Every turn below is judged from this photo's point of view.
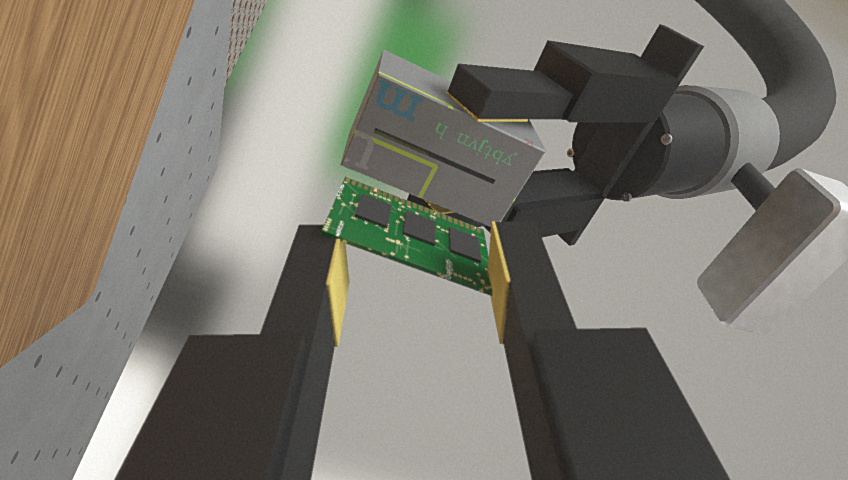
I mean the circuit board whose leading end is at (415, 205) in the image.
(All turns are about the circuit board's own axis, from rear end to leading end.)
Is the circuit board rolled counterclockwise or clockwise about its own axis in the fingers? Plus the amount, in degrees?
23° clockwise
